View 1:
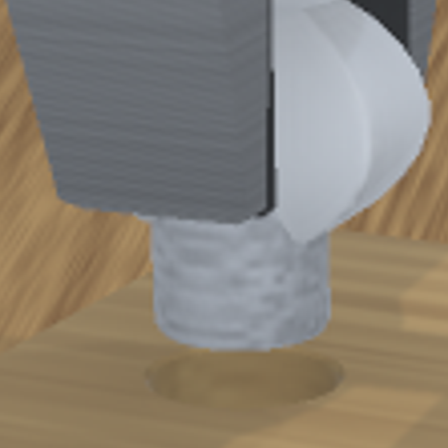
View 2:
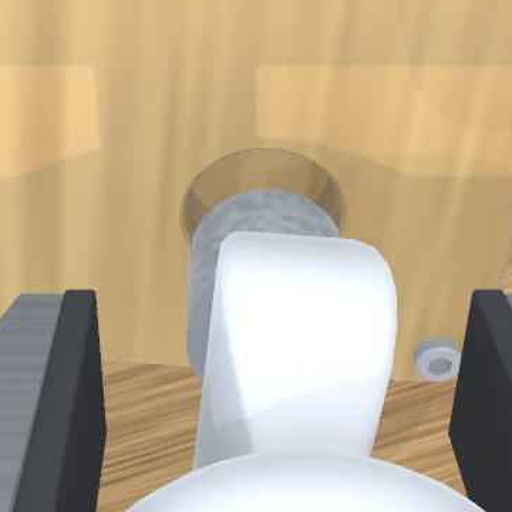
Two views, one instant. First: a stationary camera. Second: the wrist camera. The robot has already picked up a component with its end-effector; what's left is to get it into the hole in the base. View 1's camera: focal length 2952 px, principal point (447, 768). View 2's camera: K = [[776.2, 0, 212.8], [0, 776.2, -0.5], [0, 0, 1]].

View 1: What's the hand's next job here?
It's lined up and straight, so slide it straight in.
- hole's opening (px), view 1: (244, 375)
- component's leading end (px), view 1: (242, 324)
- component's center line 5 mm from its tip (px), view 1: (241, 265)
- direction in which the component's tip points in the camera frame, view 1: [-0.01, 0.89, 0.45]
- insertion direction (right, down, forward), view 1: [-0.01, 0.89, 0.45]
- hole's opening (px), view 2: (263, 217)
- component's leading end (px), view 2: (265, 248)
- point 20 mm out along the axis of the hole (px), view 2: (278, 387)
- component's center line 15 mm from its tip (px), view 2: (277, 381)
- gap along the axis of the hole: 4 mm
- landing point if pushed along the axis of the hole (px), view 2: (263, 217)
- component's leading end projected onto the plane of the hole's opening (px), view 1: (244, 375)
